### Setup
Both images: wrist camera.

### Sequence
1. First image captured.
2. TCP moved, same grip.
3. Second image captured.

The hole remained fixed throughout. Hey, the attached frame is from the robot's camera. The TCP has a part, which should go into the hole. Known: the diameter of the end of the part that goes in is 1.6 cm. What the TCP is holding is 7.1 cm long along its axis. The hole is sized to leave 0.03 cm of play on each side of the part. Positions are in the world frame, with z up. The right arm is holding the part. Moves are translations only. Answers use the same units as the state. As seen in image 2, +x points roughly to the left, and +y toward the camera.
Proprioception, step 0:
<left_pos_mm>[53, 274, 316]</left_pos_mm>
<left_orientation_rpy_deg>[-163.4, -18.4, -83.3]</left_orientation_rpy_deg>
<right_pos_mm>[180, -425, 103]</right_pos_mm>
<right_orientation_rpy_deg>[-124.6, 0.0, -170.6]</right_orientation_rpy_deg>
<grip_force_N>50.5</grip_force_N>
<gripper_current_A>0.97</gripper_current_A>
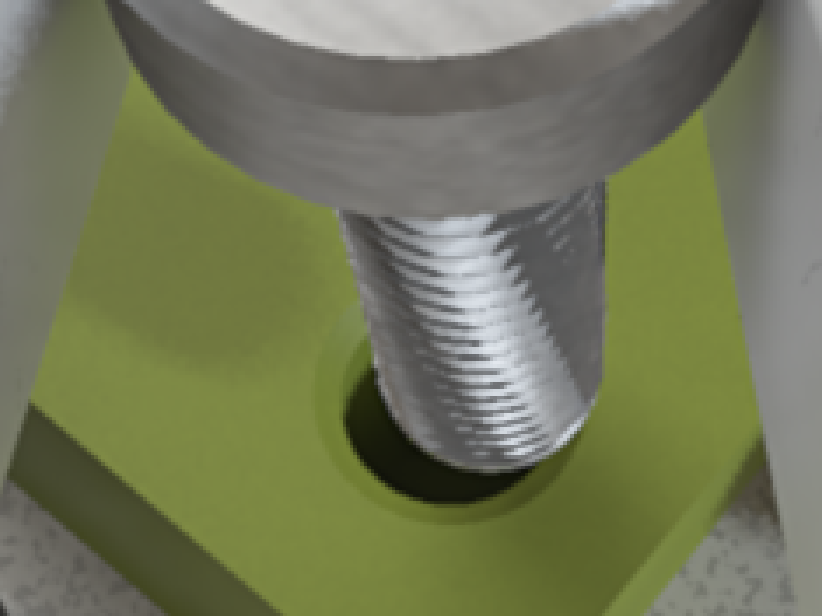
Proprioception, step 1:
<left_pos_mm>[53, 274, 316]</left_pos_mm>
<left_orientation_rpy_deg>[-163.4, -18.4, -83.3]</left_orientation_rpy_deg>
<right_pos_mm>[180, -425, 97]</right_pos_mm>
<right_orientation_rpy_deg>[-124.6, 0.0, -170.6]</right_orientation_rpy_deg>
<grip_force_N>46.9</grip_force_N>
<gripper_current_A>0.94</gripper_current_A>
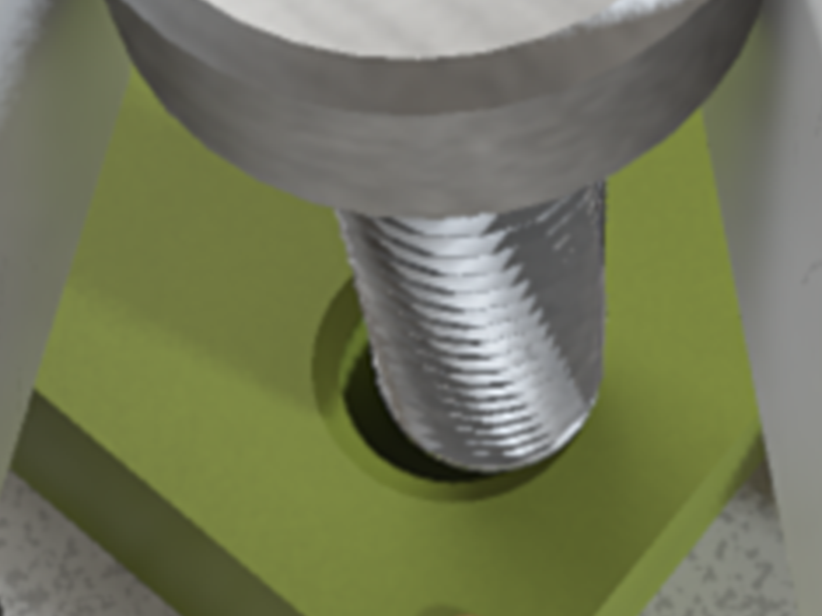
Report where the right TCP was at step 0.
[180, -425, 103]

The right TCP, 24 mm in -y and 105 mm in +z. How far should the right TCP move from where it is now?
[0, -24, 105]

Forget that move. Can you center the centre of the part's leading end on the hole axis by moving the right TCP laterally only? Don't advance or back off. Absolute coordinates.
[183, -426, 97]
